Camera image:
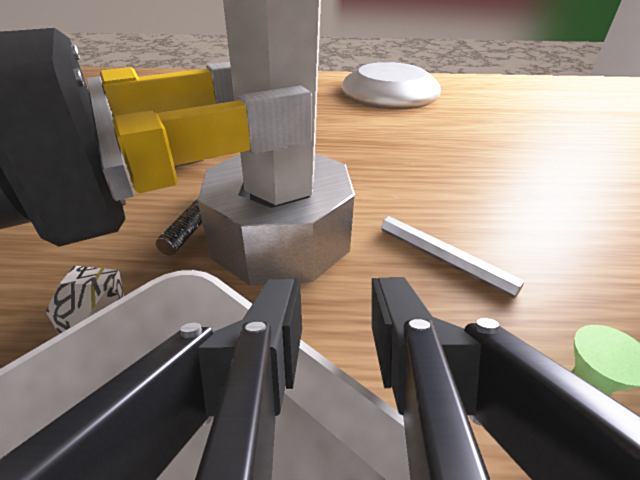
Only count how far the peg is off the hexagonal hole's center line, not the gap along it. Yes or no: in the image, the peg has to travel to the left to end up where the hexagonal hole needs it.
Yes
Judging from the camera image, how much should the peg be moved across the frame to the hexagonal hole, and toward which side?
2.0 mm toward the left
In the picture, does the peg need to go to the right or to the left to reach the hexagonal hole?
It needs to go to the left.
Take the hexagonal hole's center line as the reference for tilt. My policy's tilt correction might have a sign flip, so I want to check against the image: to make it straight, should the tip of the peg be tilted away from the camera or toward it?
The tip should be tilted toward the camera.
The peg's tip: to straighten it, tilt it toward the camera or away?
Toward, by 5.3°.
